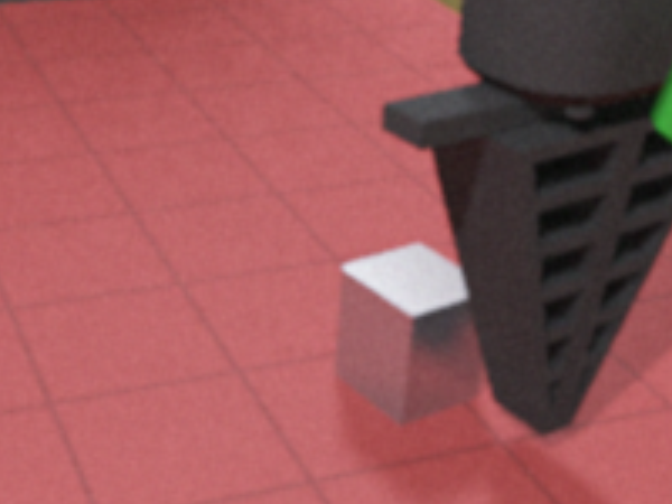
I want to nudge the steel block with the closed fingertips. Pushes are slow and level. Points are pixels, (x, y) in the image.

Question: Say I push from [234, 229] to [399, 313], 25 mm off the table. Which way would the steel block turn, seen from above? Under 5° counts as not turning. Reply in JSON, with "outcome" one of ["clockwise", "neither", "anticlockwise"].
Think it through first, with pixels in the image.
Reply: In the image, it goes mostly right.
The center of mass is at [410, 333]. Projected to the push's height, it's at [414, 299].
The push's line passes below the center of mass.
Pushing right, below the center of mass, turns it counterclockwise.
Answer: {"outcome": "anticlockwise"}
